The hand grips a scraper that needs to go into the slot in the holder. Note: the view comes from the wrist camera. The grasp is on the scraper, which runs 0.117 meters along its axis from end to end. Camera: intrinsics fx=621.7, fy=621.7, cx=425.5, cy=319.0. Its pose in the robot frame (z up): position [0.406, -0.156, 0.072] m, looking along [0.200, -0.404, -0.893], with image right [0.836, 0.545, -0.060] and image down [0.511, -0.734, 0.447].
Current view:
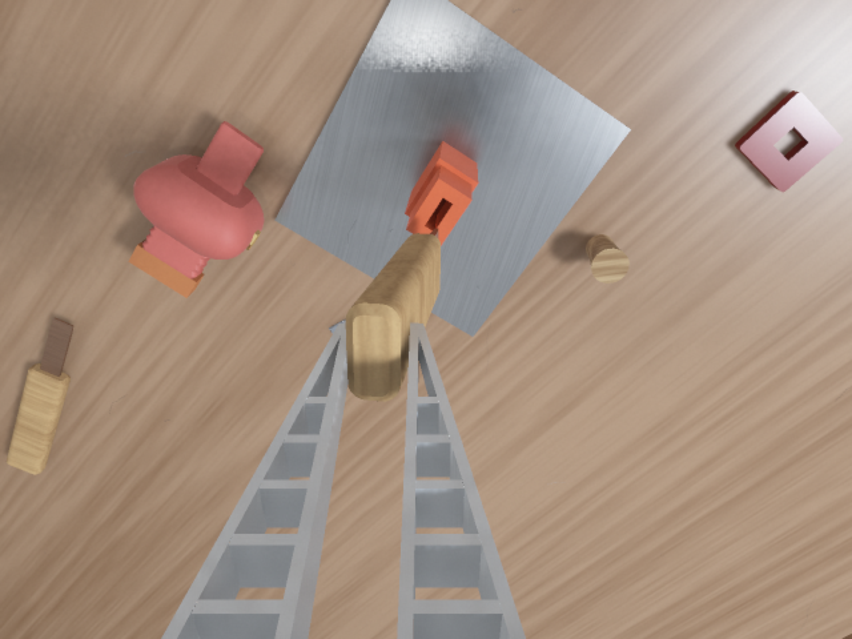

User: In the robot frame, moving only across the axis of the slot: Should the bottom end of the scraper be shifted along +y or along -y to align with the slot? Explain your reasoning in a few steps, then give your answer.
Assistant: Move right ≈ -0.7 mm, along [0.90, 0.44, 0.00]
Move farther from the camera ≈ -7.0 mm, along [0.44, -0.90, 0.00]
y: -0.7 × 0.44 + -7.0 × -0.9 = 6.0 mm
=> +y
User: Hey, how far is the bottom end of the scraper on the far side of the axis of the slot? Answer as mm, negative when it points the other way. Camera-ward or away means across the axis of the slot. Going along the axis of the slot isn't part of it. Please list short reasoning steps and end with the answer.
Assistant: Tip at (436, 242), slot at (438, 215)
Gap along the axis ≈ 12.2 mm
Pushed straight in, it lands at (438, 232)
Its miss has a component of 17.0 px farther from the camera
Scale that way ≈ 2.42 px/mm
Offset = 17.0 / 2.42 = 7.0 mm
=> 7.0
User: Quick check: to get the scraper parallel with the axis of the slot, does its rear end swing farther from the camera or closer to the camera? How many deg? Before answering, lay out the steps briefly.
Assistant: Tip at (436, 242)
50 mm back along its center line: (418, 275)
If it were straight, that would be at (429, 296)
The difference has a component of 18.6 px closer to the camera
At about 2.96 px/mm, that's 18.6 / 2.96 = 6.3 mm
Its rear end leans asin(6.3 / 50) = 7° that way, so its tip points farther from the camera
=> 7 degrees farther
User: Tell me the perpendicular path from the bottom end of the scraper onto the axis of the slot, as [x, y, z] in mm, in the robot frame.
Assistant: [-3.8, 6.0, 0.0]
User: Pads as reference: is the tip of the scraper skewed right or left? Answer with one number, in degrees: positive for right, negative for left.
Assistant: 8
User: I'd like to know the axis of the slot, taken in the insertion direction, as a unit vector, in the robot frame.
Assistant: [0.00, 0.00, -1.00]
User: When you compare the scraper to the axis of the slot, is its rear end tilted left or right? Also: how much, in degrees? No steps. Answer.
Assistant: 5 degrees left
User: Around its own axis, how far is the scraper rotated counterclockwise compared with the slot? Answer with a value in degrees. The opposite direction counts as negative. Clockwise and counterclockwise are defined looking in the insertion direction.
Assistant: 32
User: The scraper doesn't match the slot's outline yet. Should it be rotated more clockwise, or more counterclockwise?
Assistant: It should be rotated more clockwise.
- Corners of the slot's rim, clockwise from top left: (442, 197), (453, 203), (434, 232), (424, 225)
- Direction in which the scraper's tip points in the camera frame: [0.13, -0.32, 0.94]
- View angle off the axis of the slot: 17 degrees
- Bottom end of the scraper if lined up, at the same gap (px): (437, 224)
